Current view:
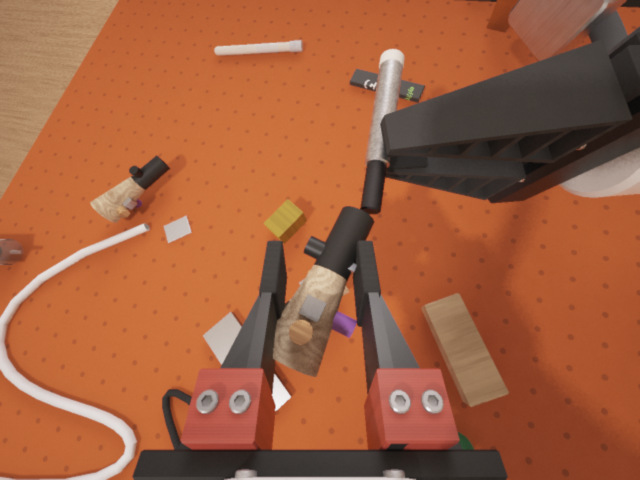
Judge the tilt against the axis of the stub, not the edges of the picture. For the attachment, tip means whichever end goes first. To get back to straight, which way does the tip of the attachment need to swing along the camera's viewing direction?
Toward the camera

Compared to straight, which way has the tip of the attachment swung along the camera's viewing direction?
Away from the camera

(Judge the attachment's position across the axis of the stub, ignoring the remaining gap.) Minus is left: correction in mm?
5 mm

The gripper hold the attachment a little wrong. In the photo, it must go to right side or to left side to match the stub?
Right side

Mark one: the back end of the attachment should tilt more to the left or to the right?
right
